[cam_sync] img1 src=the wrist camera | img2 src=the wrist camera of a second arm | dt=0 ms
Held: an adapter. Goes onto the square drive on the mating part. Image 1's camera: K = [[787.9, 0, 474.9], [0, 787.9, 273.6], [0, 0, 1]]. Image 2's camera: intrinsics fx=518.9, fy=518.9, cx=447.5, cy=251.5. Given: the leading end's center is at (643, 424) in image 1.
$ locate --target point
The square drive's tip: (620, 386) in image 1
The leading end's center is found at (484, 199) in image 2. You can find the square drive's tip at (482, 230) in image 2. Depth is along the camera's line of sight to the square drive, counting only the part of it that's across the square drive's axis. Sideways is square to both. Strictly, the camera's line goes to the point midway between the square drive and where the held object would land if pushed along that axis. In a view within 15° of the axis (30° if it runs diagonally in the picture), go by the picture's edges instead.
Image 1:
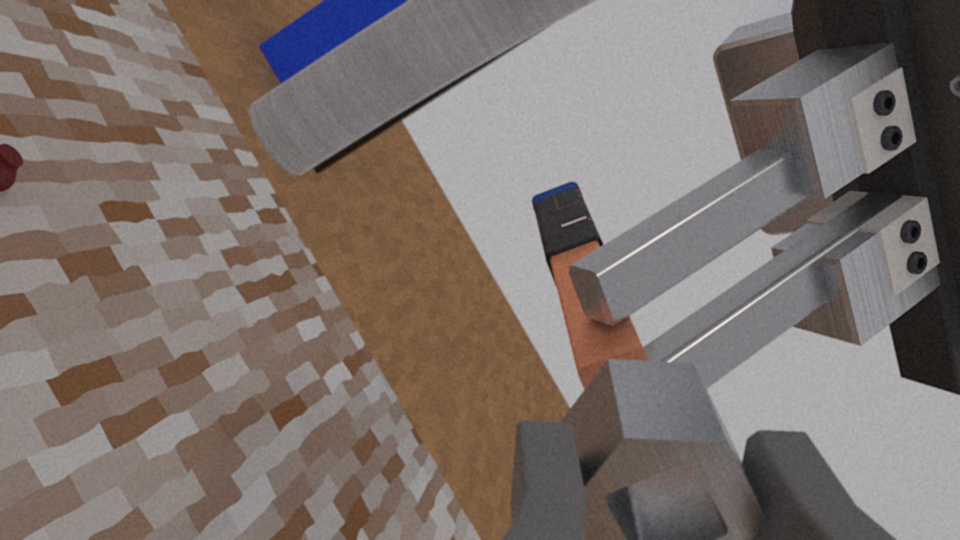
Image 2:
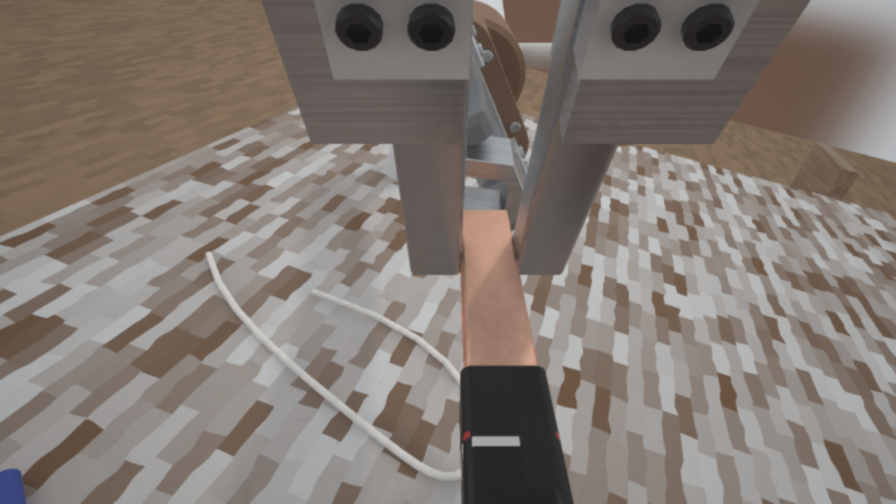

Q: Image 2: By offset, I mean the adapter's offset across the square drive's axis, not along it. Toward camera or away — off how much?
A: 2 mm toward the camera.
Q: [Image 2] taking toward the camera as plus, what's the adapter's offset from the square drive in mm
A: +2 mm
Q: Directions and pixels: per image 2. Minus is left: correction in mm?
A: -1 mm
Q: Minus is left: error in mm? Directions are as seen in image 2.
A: 1 mm
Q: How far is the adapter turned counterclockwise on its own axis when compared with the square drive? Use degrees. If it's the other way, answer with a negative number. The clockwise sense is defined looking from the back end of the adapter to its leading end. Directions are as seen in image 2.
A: +7
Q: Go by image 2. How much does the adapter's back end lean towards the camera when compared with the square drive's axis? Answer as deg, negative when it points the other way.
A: -3
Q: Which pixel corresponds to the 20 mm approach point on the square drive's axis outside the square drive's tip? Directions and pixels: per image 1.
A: (641, 450)
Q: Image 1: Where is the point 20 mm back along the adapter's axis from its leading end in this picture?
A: (662, 498)
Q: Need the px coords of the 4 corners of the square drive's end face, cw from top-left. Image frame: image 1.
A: (575, 369), (642, 346), (663, 403), (598, 425)
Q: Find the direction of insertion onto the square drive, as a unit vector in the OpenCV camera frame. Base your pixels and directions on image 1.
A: [0.00, -0.38, 0.93]
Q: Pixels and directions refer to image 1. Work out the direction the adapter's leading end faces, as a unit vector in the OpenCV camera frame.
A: [0.06, -0.34, 0.94]
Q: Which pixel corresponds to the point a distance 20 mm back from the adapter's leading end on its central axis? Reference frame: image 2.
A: (483, 174)
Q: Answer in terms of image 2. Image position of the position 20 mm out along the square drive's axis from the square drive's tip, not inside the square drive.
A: (479, 197)
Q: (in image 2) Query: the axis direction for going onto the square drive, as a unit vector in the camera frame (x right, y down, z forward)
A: [0.00, 0.54, -0.84]
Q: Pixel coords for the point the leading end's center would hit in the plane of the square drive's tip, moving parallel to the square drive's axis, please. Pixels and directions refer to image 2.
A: (487, 225)
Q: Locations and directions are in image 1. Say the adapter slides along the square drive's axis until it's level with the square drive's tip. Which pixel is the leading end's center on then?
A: (627, 378)
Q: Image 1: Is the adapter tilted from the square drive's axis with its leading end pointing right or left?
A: right
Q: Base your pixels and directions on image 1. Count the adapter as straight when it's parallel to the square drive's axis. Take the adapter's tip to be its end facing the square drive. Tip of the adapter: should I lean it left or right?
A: Left.
